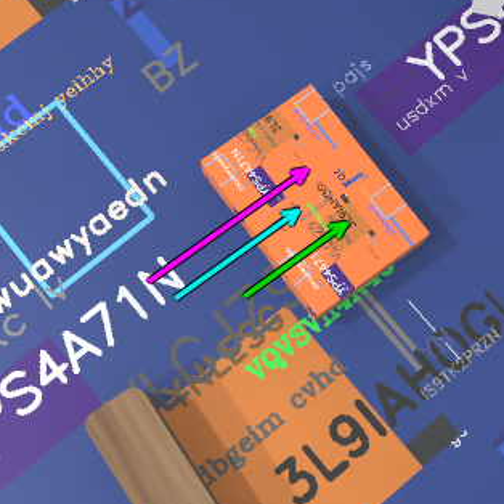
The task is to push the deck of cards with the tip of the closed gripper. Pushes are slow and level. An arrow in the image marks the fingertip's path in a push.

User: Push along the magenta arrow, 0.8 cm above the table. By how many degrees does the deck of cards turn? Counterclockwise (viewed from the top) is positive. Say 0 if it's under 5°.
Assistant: -48
